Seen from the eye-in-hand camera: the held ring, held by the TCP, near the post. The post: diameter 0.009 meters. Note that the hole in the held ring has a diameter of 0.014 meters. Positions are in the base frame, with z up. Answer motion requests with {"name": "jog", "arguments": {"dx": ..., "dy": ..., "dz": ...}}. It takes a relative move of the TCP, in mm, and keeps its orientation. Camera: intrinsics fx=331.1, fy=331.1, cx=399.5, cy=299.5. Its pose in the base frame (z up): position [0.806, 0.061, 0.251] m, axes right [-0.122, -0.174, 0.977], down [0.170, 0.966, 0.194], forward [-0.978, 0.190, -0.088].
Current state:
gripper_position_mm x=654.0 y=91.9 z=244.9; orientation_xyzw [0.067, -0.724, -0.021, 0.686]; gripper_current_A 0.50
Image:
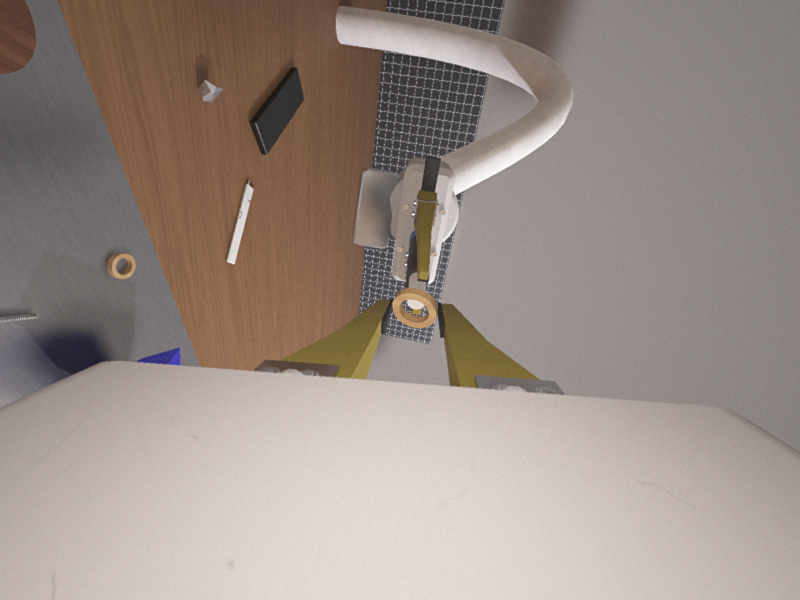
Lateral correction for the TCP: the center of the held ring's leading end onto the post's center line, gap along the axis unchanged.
{"name": "jog", "arguments": {"dx": -1.8, "dy": 4.4, "dz": 0.5}}
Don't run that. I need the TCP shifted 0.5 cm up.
{"name": "jog", "arguments": {"dx": 0.0, "dy": 0.0, "dz": 5.0}}
